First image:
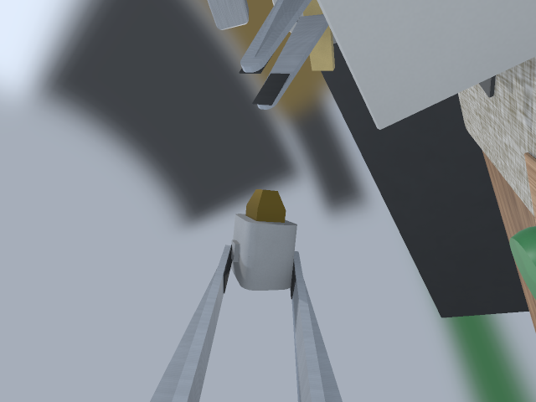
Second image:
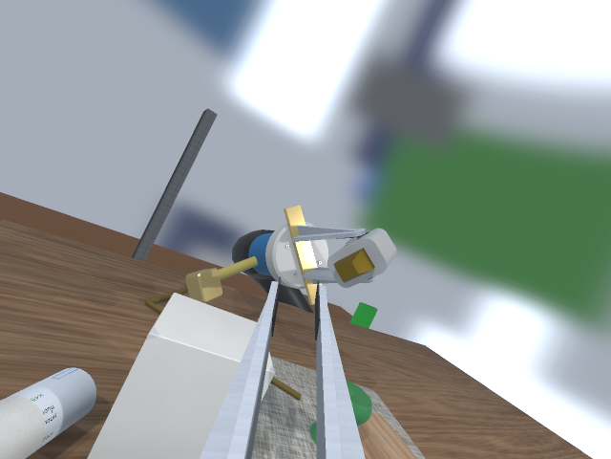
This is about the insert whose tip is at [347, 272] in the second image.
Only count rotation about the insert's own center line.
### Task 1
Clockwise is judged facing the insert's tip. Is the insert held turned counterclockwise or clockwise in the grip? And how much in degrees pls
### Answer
18° counterclockwise
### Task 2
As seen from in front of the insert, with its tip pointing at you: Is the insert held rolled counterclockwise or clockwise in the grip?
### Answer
counterclockwise
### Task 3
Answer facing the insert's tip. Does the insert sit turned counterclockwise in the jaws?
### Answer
yes
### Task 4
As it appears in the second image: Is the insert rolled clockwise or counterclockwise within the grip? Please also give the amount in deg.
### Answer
18° counterclockwise
